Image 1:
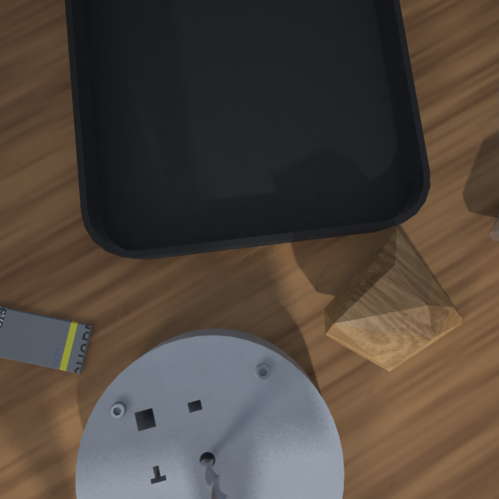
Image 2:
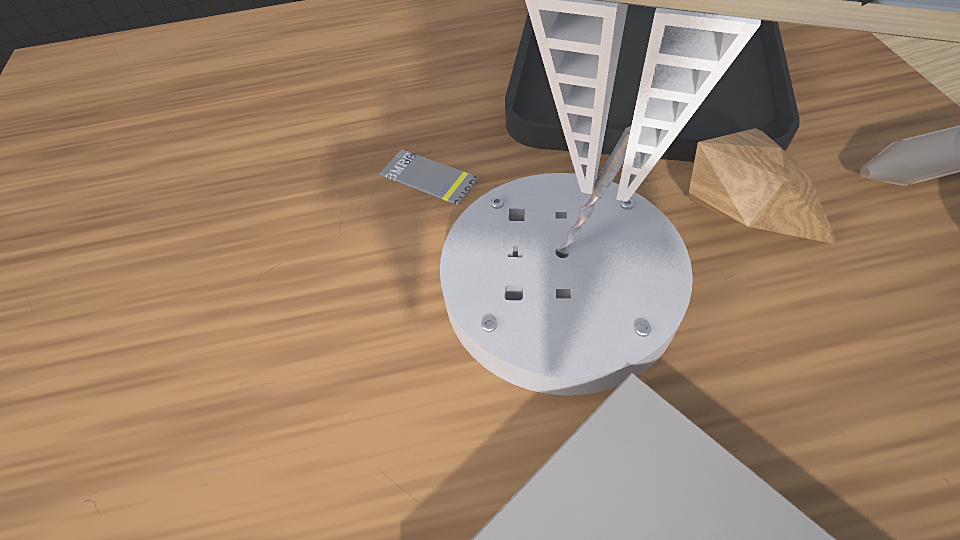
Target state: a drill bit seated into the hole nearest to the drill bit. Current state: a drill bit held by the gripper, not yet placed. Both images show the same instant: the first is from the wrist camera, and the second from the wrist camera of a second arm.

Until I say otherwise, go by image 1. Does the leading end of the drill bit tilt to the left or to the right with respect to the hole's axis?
Left
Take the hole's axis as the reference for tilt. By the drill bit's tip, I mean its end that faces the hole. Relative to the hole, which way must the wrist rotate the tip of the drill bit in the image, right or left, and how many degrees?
Right, 14 degrees
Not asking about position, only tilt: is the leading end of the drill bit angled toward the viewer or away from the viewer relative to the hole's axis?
Away
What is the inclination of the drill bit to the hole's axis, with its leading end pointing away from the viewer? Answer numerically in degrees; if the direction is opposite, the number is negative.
9
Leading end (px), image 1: (206, 461)
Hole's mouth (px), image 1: (207, 460)
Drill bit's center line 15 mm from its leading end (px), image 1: (214, 484)
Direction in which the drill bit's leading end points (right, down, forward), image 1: [-0.28, 0.18, 0.94]
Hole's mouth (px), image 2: (562, 252)
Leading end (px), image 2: (562, 251)
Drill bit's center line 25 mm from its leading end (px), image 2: (588, 206)
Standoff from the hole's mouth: 0.8 mm
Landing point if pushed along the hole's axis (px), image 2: (562, 252)
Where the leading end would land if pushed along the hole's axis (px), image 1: (207, 460)
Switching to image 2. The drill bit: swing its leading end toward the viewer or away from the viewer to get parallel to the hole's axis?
Away
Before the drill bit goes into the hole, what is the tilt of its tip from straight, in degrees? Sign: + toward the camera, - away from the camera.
+3°
